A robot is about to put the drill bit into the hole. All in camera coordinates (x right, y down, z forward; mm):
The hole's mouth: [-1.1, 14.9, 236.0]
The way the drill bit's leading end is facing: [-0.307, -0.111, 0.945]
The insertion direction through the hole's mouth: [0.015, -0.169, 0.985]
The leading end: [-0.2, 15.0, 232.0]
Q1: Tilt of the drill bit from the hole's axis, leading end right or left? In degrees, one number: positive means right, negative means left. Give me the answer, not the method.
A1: -19

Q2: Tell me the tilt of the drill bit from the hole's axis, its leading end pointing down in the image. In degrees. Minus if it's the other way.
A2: 3

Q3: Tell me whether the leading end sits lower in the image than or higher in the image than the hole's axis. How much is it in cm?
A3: Higher, 0.06 cm

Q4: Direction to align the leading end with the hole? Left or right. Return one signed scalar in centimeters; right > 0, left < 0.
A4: -0.10
